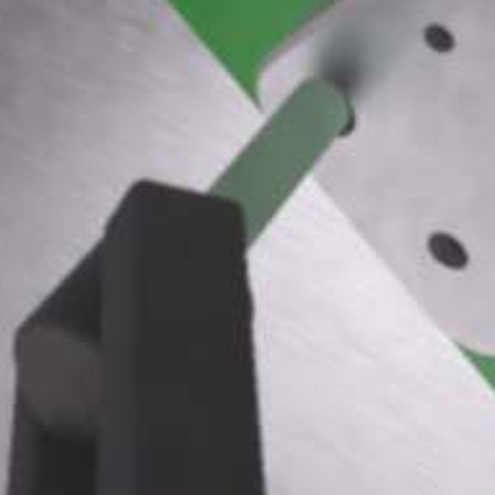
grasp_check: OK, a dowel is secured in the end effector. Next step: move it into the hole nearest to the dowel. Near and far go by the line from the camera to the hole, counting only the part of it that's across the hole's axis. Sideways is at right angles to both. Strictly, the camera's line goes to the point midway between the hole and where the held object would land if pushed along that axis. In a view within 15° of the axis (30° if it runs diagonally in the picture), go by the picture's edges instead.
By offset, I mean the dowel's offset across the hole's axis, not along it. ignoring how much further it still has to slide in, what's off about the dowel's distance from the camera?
it's too close

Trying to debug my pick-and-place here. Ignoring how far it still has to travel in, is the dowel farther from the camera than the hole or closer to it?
Closer

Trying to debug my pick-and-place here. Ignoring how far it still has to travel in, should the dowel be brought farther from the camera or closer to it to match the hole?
Farther
